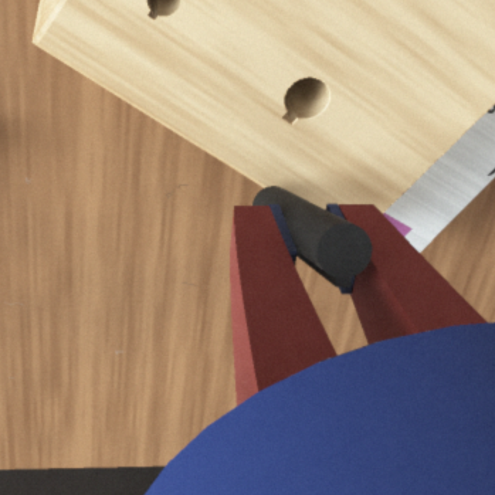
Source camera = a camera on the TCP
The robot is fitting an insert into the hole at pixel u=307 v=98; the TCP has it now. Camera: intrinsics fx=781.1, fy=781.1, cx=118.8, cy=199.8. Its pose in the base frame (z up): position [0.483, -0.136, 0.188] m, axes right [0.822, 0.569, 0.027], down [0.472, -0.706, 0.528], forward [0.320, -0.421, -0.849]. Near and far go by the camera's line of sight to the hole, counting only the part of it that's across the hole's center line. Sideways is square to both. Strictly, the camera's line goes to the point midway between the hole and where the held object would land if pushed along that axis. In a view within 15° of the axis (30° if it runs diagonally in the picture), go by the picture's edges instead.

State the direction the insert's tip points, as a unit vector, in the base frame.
[0.21, -0.34, -0.92]

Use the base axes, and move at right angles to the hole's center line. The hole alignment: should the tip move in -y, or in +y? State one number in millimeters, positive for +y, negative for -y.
24.5

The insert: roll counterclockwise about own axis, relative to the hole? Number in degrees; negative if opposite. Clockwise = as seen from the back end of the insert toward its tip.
35

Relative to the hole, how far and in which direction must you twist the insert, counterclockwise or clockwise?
Twist it 35° clockwise.

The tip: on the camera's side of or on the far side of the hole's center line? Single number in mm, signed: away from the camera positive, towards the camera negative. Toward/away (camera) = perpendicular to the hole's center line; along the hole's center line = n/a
20.7

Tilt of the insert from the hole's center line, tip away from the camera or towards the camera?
Away

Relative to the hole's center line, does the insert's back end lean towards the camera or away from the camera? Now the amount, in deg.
Towards, 21 deg

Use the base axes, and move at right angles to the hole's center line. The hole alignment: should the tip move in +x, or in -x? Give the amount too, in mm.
-x, 10.3 mm

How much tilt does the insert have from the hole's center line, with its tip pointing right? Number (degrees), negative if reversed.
-12

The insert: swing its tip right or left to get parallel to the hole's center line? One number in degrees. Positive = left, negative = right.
-12

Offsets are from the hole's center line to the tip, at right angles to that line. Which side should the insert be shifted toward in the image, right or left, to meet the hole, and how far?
Right, 16.7 mm

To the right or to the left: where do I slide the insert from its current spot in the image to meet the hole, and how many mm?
To the right, 16.7 mm

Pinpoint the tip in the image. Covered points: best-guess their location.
(272, 206)

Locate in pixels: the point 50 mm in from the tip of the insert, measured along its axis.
(343, 250)

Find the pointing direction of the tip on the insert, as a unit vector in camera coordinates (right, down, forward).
[-0.05, -0.14, 0.99]

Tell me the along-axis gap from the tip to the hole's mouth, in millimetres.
3.0 mm

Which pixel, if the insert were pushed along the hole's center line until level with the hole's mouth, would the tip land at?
(270, 199)

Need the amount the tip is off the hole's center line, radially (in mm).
26.6 mm

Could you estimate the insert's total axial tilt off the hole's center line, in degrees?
24 deg
